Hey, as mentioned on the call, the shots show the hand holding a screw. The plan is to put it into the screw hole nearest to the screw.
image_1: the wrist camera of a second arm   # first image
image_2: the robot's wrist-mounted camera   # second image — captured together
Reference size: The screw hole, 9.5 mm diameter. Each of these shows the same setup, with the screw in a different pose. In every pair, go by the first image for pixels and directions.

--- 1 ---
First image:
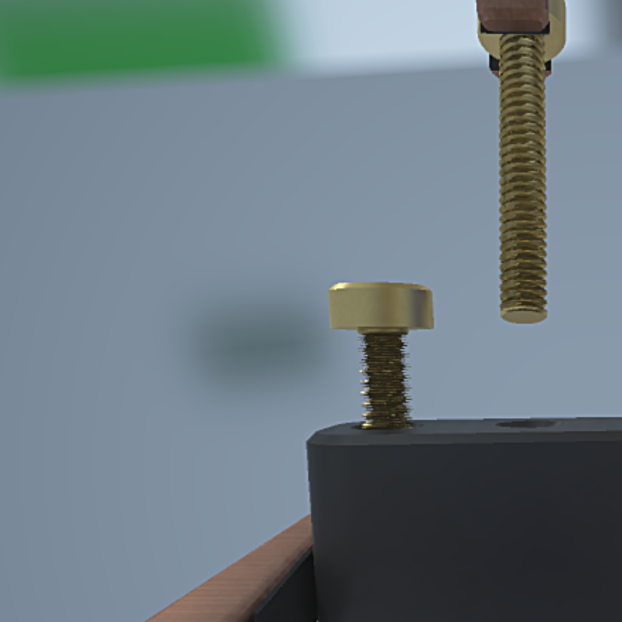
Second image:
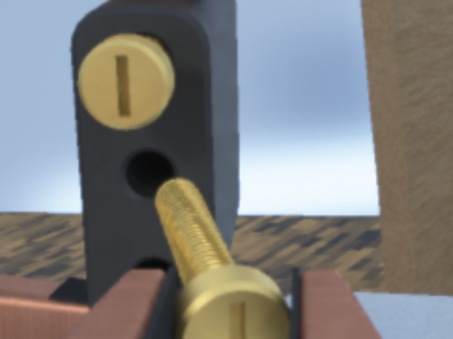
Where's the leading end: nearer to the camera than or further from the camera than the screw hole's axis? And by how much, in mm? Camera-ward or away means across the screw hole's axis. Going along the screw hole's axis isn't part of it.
Further, 7.7 mm
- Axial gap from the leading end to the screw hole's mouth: 16.8 mm

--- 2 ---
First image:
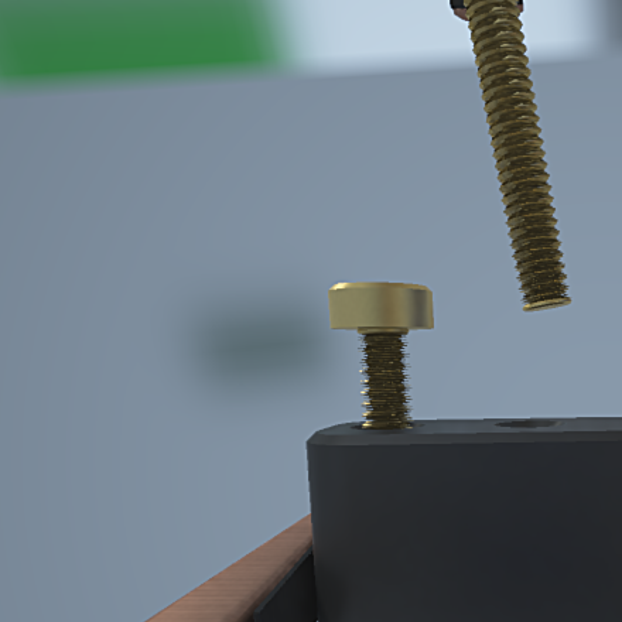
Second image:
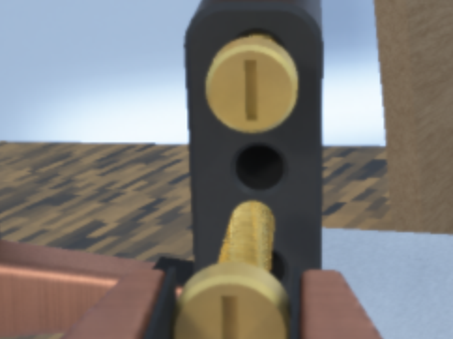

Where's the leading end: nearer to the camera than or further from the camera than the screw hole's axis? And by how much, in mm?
Nearer, 0.5 mm
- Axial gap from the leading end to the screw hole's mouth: 17.9 mm
